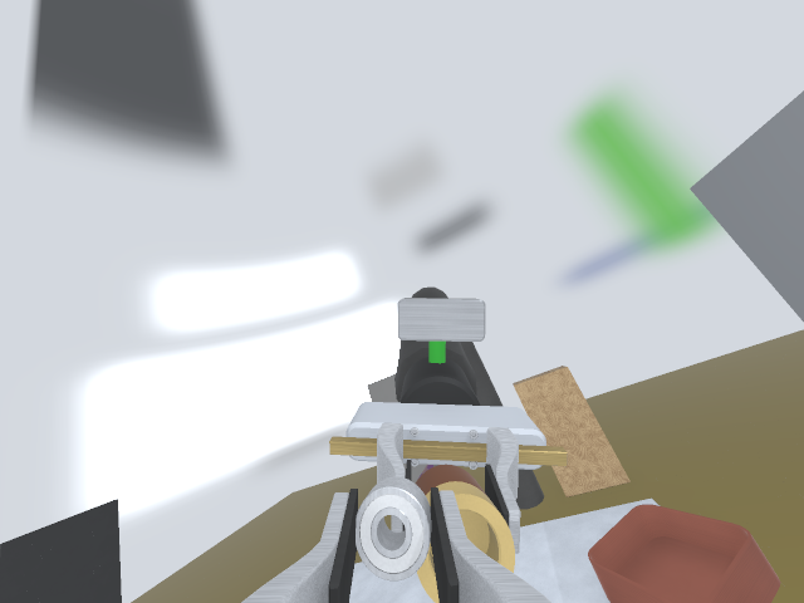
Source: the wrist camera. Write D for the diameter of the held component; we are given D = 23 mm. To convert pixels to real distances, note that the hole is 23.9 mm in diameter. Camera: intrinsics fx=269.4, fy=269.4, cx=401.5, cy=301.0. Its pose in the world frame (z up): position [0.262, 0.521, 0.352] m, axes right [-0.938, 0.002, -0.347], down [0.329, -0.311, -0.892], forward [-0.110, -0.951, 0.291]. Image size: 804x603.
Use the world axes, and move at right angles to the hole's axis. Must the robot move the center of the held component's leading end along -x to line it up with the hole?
yes
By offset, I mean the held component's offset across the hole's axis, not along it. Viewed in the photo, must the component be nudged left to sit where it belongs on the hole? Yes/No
No
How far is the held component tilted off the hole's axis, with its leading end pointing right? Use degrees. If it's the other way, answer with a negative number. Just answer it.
9.5
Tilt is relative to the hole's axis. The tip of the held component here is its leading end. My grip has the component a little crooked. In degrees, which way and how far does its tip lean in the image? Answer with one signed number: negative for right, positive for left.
-9.5°
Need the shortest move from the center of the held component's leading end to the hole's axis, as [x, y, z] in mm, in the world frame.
[-17.2, -1.4, -20.4]
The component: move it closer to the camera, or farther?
Farther
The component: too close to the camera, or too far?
Too close
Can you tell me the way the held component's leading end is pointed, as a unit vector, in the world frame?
[-0.15, -0.99, -0.04]
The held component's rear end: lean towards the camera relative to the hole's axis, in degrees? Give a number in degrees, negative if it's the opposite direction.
5.4
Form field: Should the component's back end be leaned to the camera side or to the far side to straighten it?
The back end should be leaned 5.4° to the far side.
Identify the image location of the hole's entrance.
(464, 552)
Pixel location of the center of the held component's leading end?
(397, 516)
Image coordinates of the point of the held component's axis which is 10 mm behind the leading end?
(391, 532)
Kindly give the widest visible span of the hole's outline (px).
84
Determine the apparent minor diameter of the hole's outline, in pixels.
69
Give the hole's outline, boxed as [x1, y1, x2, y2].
[430, 511, 499, 595]
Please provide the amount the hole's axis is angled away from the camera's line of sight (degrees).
30.6
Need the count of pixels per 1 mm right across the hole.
2.9
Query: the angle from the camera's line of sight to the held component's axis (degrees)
23.3
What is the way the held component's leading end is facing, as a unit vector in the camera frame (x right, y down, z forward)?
[0.16, 0.30, 0.94]
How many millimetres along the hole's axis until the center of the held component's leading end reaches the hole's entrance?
5.9 mm
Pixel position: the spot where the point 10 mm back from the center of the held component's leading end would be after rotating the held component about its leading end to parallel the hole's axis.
(397, 534)
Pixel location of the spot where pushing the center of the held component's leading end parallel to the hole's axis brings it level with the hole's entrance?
(396, 507)
